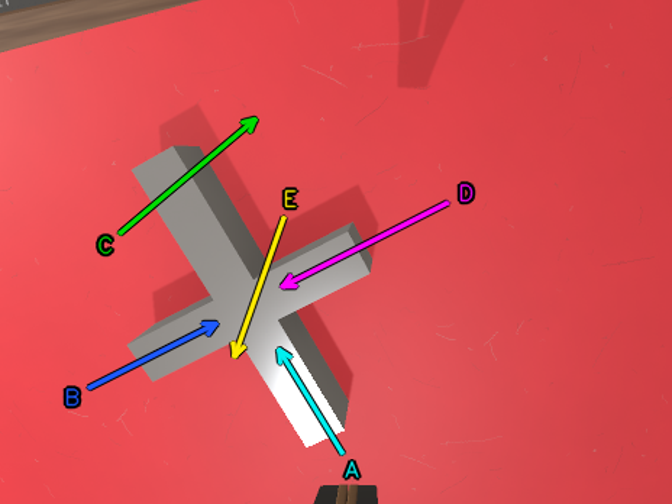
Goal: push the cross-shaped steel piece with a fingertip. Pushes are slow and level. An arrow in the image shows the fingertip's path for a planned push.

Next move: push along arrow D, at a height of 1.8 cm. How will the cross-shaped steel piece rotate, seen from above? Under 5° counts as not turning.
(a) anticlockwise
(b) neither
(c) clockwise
b

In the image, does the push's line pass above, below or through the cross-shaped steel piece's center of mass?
Through it

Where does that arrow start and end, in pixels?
From [447, 203] to [282, 286]
